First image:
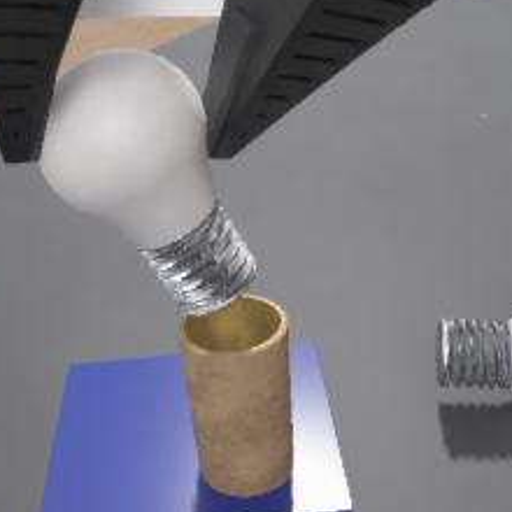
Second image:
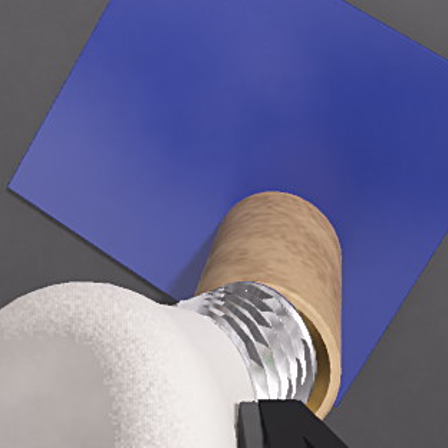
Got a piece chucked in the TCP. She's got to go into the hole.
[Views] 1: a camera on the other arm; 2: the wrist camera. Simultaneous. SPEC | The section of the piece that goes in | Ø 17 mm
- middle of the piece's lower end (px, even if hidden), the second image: [256, 350]
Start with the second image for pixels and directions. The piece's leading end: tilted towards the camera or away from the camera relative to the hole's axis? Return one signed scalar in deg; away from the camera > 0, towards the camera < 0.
5
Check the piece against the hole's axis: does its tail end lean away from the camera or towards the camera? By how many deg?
towards, 5°
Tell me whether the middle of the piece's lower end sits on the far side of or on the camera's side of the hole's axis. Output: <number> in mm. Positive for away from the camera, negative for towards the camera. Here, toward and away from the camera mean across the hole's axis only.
-4.4
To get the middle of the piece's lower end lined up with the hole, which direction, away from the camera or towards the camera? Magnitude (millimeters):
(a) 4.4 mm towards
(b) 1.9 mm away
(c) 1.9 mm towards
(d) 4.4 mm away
d
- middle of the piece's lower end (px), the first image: [219, 287]
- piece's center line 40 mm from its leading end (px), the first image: [106, 111]
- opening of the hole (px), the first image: [232, 322]
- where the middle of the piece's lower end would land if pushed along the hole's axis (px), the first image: [221, 312]
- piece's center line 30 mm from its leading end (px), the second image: [114, 430]
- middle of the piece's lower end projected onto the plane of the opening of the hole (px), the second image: [260, 329]
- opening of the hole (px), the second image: [257, 363]
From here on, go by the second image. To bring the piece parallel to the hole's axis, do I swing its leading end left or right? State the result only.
left
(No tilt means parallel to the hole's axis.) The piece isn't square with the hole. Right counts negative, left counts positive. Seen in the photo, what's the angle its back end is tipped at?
23°
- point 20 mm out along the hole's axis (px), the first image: [223, 227]
